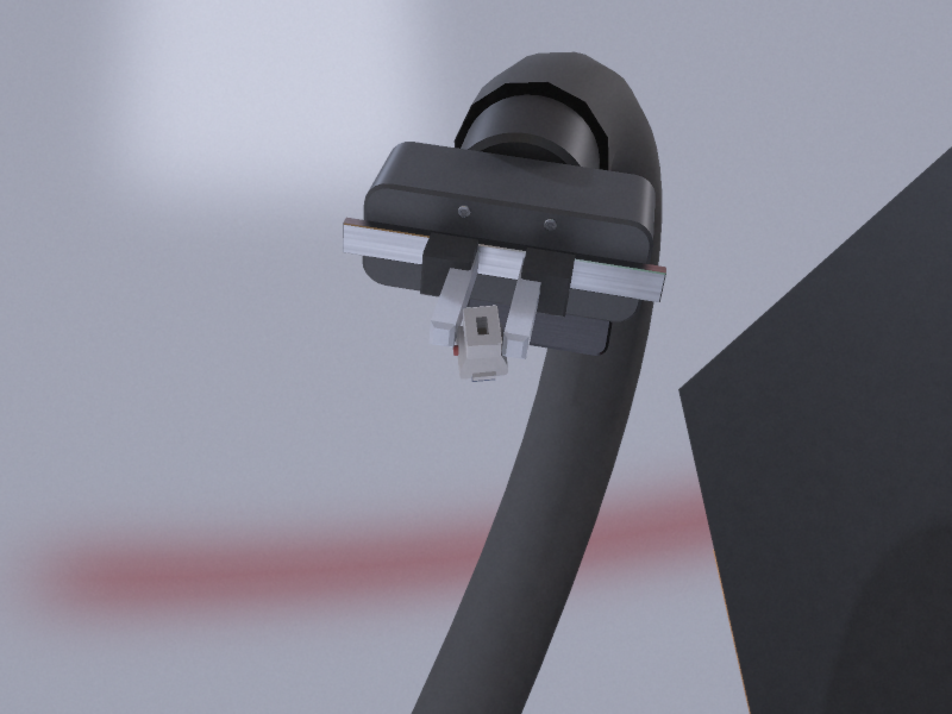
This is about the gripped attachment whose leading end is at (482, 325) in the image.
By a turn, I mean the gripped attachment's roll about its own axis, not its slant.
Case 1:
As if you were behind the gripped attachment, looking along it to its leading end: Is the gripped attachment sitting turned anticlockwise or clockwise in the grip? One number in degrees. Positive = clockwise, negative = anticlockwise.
17
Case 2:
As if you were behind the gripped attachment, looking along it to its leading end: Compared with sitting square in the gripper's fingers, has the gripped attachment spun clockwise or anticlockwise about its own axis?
clockwise
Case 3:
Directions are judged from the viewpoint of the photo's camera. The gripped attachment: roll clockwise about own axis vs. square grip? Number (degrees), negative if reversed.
-17
